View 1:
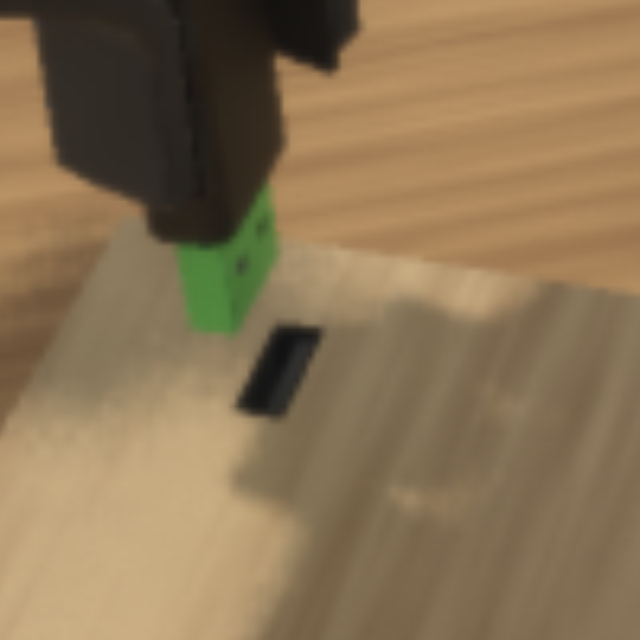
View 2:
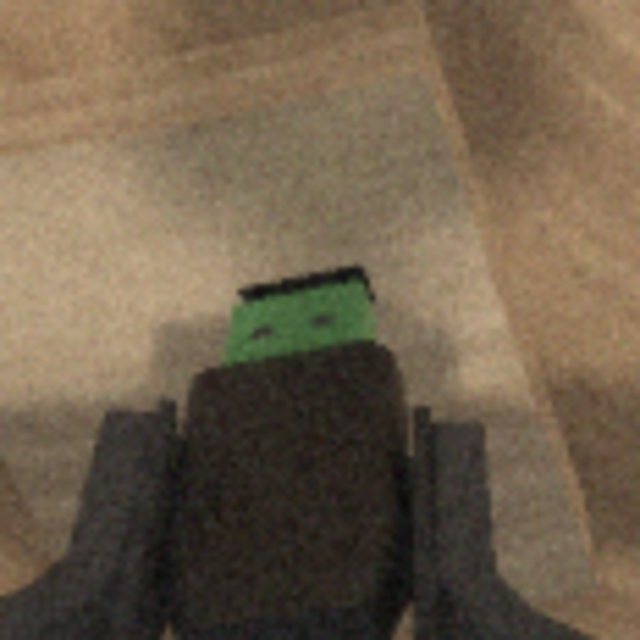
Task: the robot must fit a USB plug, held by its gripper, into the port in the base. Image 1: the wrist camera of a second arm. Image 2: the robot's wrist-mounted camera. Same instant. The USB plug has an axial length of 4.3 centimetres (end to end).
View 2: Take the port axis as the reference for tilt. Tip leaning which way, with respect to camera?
Away from the camera.
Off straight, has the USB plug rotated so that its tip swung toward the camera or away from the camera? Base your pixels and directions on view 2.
Away from the camera
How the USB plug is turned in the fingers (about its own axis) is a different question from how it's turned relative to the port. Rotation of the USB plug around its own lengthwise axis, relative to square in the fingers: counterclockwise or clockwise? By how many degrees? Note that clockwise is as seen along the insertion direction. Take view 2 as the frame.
counterclockwise, 15.4°
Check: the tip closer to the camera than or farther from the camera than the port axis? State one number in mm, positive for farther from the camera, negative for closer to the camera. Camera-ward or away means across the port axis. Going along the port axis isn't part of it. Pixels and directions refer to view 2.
-3.9
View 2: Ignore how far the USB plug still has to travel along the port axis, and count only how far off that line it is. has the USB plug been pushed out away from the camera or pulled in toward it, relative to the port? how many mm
pulled in toward the camera, 3.9 mm
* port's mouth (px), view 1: (279, 369)
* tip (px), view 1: (236, 291)
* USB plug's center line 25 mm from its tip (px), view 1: (199, 70)
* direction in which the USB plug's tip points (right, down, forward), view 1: [-0.01, 0.77, 0.64]
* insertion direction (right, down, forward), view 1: [-0.04, 0.75, 0.66]
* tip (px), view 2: (302, 310)
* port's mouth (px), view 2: (306, 295)
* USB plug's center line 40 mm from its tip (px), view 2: (282, 616)
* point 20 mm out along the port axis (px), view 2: (296, 425)
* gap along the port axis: 7.9 mm
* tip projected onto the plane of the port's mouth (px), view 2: (306, 263)
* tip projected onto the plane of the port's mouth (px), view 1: (244, 355)
